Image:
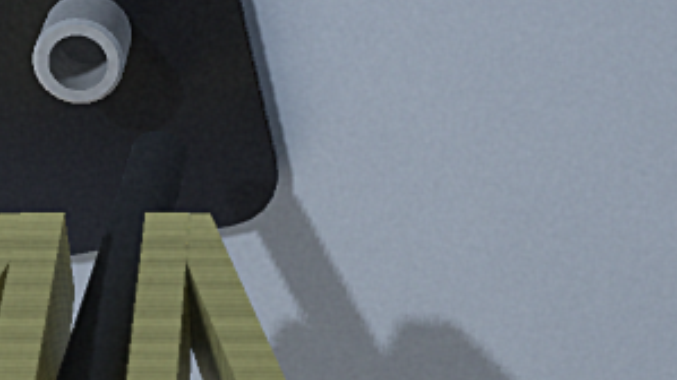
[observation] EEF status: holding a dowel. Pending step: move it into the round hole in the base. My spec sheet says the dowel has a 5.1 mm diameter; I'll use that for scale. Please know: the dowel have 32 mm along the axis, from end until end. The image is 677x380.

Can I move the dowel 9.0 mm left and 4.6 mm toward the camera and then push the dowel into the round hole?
Not yet. Swing the dowel's tail end 3 deg right and 15 deg toward the camera, pivoting on its tip. Then make that move, and push it straight in.
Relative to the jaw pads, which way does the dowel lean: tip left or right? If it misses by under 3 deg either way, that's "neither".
Right
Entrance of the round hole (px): [77, 62]
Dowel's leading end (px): [160, 153]
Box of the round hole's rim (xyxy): [48, 35, 107, 90]
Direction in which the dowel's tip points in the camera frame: [0.12, -0.57, 0.82]
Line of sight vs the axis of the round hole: 23 deg
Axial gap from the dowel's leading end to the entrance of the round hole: 4.4 mm
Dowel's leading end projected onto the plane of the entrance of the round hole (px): [164, 133]
